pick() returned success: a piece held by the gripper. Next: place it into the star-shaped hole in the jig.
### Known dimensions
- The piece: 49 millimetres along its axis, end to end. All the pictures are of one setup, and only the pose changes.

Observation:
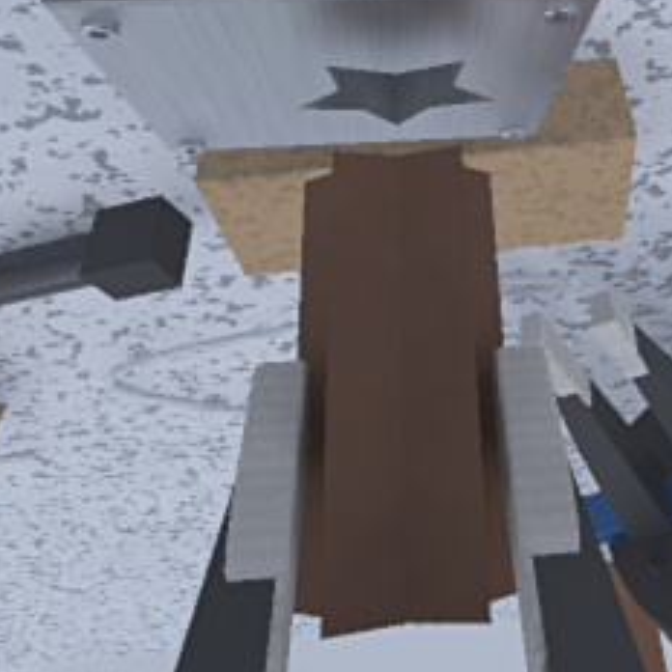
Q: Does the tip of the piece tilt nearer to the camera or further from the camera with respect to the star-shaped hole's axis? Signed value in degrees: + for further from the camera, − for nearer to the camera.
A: 0

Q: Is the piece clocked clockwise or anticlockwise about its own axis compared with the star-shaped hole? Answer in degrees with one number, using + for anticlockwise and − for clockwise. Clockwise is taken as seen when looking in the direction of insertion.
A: 0
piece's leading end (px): [397, 169]
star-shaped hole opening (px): [396, 94]

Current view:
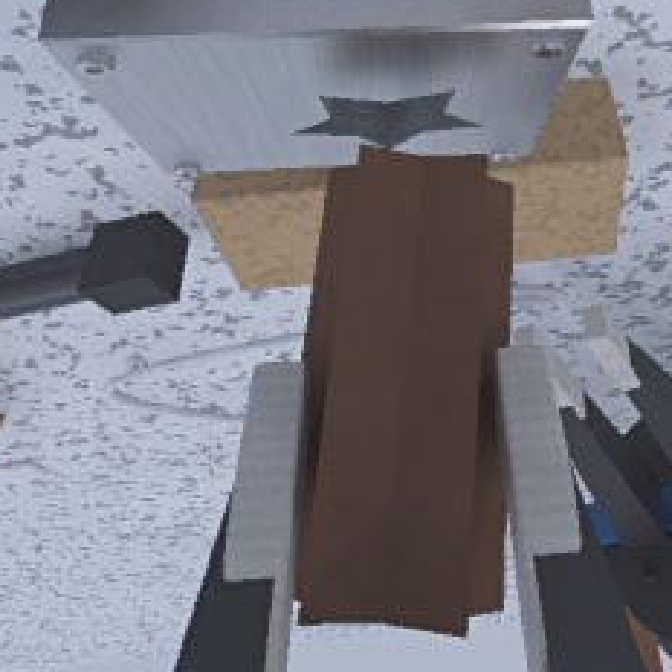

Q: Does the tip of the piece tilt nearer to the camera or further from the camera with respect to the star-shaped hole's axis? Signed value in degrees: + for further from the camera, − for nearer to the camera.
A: 0

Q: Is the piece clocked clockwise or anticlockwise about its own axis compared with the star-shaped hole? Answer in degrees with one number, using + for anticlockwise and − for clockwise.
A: 0
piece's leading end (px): [422, 170]
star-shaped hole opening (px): [388, 120]
